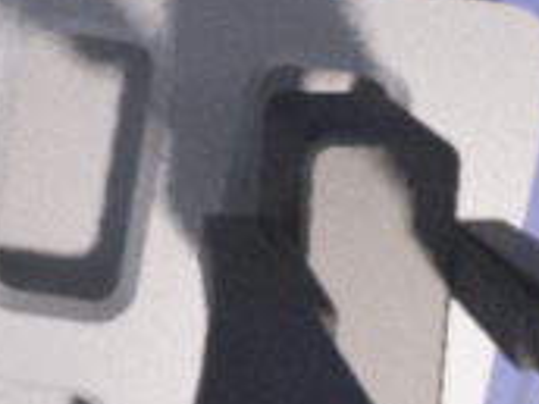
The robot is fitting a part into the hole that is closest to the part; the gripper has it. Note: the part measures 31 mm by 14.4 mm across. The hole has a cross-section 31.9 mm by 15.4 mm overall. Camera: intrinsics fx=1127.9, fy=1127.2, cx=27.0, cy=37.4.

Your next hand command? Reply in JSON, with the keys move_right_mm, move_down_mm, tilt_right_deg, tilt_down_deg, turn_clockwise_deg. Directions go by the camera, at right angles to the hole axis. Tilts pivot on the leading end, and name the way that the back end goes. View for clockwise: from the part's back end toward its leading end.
{"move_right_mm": -0.2, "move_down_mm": 0.1, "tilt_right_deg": -1, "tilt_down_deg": -1, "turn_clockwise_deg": 8}
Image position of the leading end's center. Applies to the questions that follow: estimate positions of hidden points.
(322, 225)
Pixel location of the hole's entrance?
(307, 208)
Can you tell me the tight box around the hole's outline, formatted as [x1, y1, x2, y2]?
[218, 64, 400, 346]
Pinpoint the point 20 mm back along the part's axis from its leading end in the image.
(375, 299)
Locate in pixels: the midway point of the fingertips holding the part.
(348, 238)
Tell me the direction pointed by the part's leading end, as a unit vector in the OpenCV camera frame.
[0.01, -0.18, 0.98]
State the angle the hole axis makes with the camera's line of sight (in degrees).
21 deg
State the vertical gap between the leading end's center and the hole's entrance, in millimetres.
6.5 mm
